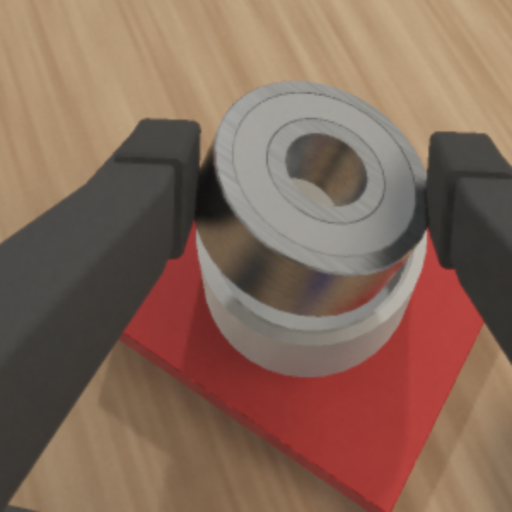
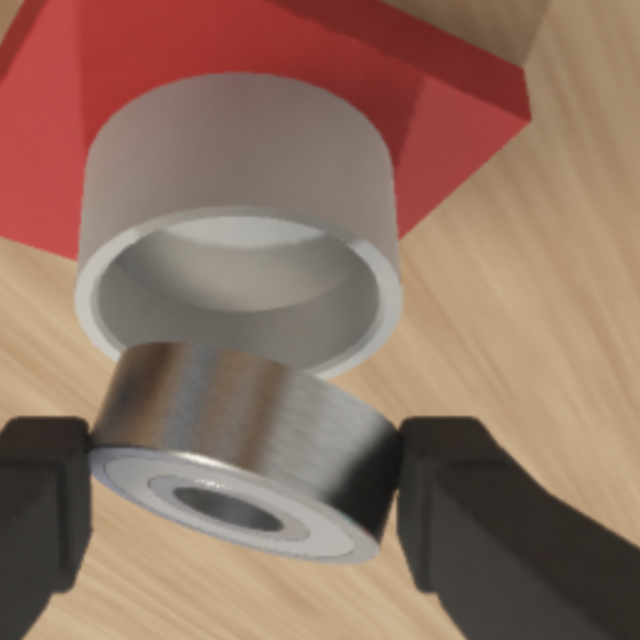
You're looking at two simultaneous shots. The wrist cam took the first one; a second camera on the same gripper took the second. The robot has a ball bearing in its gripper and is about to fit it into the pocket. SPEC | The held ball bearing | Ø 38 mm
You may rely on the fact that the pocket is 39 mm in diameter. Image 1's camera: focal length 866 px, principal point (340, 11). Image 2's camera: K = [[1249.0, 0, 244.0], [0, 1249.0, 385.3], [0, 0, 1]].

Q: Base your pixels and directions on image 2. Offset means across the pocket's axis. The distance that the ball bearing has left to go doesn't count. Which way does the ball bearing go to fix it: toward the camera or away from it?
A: Away from the camera, 5.5 mm.
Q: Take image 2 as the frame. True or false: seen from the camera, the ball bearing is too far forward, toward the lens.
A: True
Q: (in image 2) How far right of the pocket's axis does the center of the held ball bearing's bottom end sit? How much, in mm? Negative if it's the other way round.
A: +2.8
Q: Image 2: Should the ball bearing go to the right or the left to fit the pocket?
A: It should go to the left.
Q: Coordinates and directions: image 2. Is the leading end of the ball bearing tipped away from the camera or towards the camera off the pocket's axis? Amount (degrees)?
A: 12° towards
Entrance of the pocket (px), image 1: (312, 226)
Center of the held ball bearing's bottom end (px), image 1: (299, 213)
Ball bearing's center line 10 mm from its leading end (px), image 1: (319, 180)
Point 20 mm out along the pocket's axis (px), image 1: (317, 182)
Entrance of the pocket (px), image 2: (238, 310)
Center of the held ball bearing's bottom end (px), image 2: (260, 411)
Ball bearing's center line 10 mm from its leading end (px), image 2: (236, 484)
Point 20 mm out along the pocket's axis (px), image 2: (238, 437)
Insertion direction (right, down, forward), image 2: [0.00, -0.85, 0.52]
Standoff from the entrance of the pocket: 19.3 mm
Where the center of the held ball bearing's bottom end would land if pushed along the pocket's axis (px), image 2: (259, 286)
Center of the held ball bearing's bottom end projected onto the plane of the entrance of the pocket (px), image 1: (296, 254)
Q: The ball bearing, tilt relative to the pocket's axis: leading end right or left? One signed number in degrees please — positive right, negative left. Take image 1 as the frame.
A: -17
